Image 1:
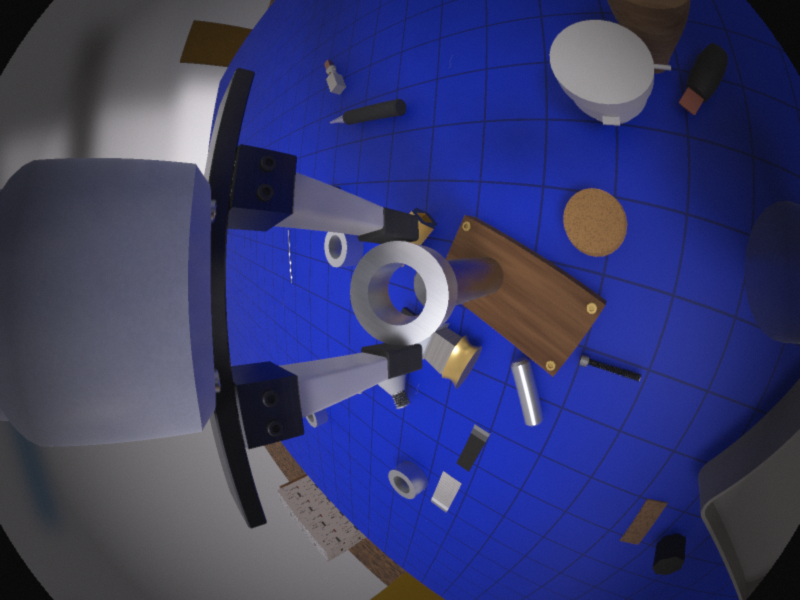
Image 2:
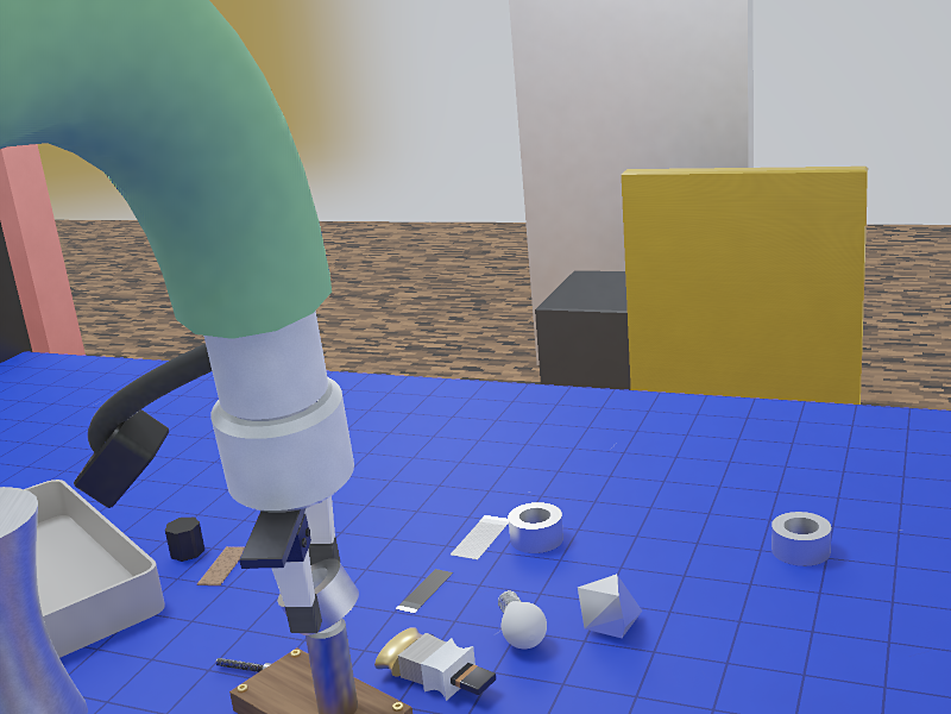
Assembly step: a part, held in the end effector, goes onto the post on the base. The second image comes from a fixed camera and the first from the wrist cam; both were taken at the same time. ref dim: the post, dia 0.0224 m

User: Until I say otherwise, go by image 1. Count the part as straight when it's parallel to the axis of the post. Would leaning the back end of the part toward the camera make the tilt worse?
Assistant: Yes

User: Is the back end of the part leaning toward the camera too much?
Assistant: Yes

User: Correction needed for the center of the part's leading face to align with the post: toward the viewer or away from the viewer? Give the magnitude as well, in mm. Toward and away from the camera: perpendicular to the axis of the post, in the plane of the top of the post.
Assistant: Toward, 3 mm
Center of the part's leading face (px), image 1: x=413, y=289
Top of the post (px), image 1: x=429, y=286
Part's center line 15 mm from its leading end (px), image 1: x=400, y=293
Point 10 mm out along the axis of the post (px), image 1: x=414, y=289
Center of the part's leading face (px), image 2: x=328, y=610
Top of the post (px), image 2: x=324, y=623
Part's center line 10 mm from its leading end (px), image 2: x=318, y=596
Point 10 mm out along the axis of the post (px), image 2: x=321, y=607
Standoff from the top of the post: 8 mm
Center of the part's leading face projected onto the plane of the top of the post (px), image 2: x=330, y=622
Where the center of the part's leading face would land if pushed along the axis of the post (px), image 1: x=424, y=287

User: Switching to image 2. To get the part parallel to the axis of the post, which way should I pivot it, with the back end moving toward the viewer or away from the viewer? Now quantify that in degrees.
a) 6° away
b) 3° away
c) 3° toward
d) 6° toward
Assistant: d

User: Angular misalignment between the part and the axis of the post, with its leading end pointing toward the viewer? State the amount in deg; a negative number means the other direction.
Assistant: 6
